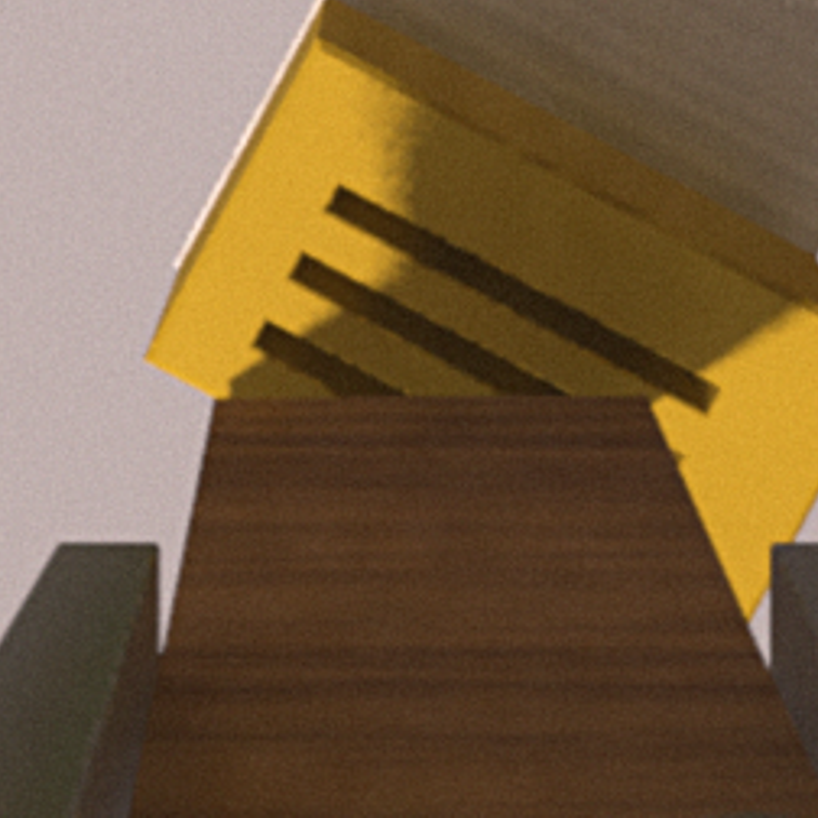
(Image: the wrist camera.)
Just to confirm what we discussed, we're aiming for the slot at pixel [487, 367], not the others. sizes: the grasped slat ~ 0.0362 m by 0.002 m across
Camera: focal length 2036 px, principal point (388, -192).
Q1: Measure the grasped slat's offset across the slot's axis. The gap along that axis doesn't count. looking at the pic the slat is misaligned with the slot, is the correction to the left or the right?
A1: to the right
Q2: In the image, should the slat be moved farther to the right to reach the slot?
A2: Yes
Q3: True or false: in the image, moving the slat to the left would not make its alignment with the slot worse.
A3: False
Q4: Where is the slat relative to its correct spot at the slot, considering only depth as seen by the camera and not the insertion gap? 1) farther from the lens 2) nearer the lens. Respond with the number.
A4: 1
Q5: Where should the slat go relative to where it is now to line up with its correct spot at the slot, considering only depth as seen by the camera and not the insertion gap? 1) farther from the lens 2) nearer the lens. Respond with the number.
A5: 2
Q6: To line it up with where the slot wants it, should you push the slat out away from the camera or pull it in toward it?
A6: Pull in
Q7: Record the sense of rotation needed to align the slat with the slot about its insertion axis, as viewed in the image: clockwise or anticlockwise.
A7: clockwise
